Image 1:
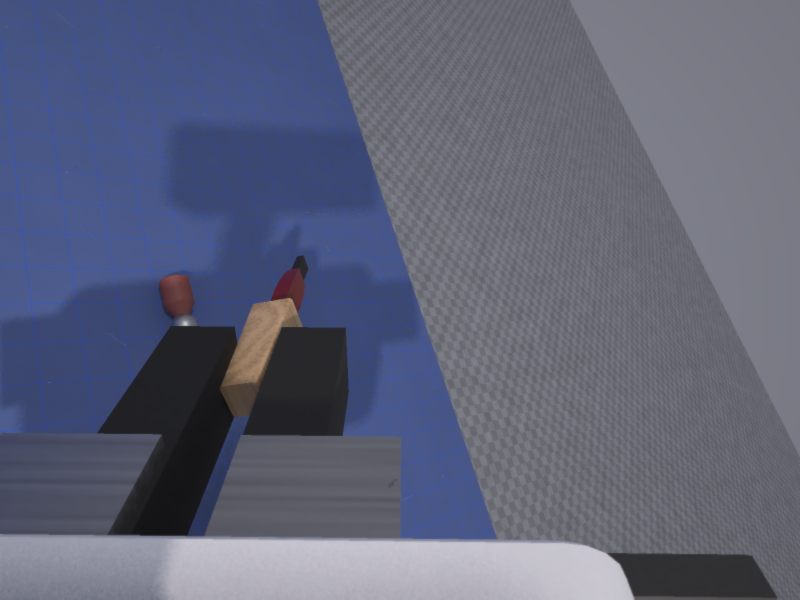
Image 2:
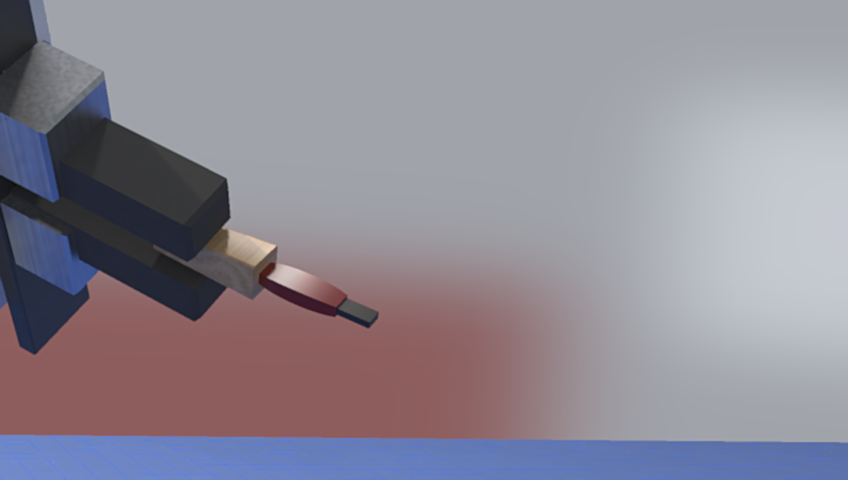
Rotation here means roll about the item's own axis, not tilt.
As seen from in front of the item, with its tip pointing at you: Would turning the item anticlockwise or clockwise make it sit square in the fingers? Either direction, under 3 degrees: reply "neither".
anticlockwise
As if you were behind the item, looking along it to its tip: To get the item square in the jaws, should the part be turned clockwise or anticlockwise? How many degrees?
clockwise, 13 degrees
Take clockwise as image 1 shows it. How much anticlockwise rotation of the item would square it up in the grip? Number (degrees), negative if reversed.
-13
